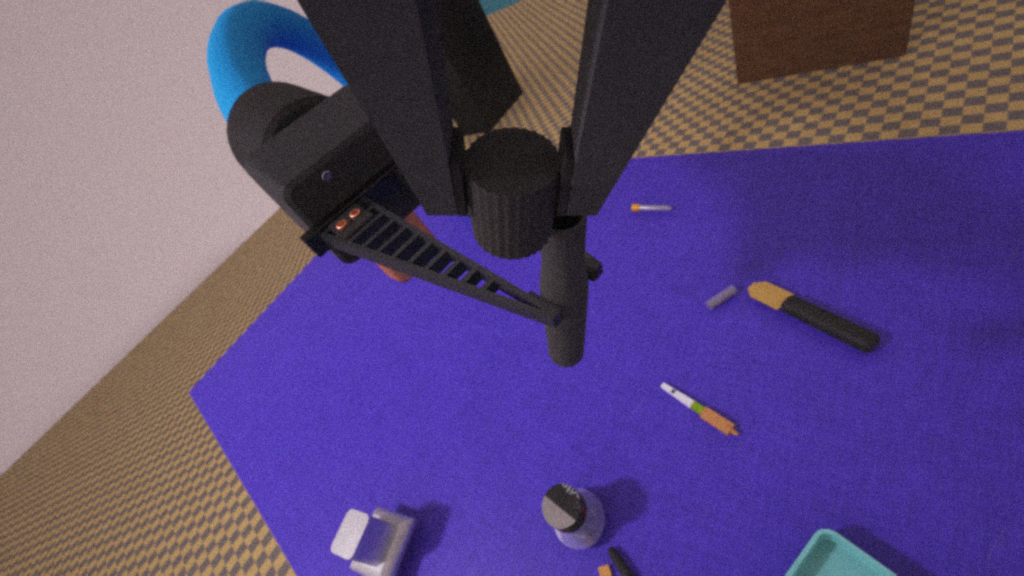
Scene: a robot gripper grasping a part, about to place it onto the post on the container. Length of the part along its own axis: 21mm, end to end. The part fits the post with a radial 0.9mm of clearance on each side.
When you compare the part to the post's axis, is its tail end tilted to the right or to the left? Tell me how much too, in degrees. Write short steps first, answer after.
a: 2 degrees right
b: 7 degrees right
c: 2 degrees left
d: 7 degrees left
Leading end at (512, 227)
20 mm back along its center line: (512, 164)
If it were straight, that would be at (499, 166)
The difference has a component of 12.6 px to the right
At about 4.97 px/mm, that's 12.6 / 4.97 = 2.5 mm
Its tail end leans asin(2.5 / 20) = 7° that way, so its leading end points to the left
Answer: b
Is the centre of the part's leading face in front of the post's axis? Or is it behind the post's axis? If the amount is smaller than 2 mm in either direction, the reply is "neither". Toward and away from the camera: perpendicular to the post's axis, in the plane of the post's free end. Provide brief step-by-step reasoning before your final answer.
Leading end at (512, 227), post at (561, 213)
Gap along the axis ≈ 4.2 mm
Pushed straight on, it lands at (514, 237)
Its miss has a component of 17.4 px toward the viewer
Scale that way ≈ 3.13 px/mm
Offset = 17.4 / 3.13 = 5.6 mm
Answer: In front
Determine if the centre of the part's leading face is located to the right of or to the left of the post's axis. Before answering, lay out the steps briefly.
Leading end at (512, 227), post at (561, 213)
Gap along the axis ≈ 4.2 mm
Pushed straight on, it lands at (514, 237)
Its miss has a component of 49.9 px to the left
Scale that way ≈ 3.93 px/mm
Offset = 49.9 / 3.93 = 12.7 mm
Answer: Left
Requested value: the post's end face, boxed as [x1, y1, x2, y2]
[536, 194, 587, 233]
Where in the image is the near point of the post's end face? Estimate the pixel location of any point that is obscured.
(564, 233)
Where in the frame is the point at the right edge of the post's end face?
(586, 210)
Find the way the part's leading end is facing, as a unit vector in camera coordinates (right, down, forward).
[0.00, 0.49, 0.87]
